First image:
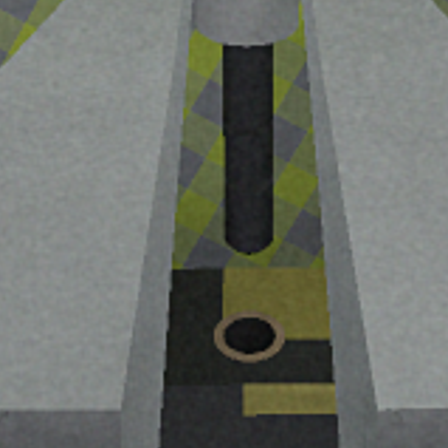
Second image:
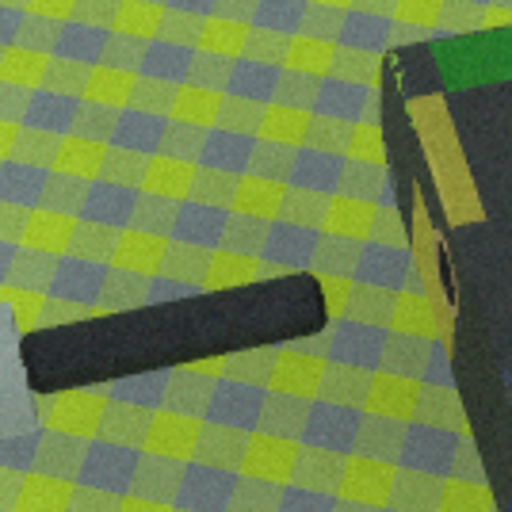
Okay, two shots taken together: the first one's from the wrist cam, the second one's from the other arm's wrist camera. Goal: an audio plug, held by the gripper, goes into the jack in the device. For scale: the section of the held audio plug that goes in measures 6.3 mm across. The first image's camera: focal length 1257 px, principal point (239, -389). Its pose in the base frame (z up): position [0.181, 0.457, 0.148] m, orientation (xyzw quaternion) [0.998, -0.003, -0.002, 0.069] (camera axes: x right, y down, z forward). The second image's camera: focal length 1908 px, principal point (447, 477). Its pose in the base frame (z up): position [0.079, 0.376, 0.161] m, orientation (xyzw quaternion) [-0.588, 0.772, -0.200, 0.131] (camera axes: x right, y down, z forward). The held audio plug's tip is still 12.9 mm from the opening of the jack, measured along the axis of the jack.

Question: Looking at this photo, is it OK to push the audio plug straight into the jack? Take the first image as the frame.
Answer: Yes. It's lined up and straight, so guide it straight in.
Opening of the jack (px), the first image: (249, 335)
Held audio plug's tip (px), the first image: (249, 243)
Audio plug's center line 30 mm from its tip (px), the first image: (247, 21)
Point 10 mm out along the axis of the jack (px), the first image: (249, 264)
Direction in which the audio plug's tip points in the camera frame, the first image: [0.01, 0.99, 0.14]
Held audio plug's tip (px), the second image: (322, 300)
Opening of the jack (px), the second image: (446, 273)
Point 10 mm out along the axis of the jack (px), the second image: (350, 294)
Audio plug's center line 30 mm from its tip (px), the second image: (24, 366)
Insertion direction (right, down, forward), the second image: [0.96, -0.23, 0.15]
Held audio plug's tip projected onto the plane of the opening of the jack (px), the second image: (446, 273)
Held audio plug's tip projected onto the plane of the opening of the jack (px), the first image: (249, 335)
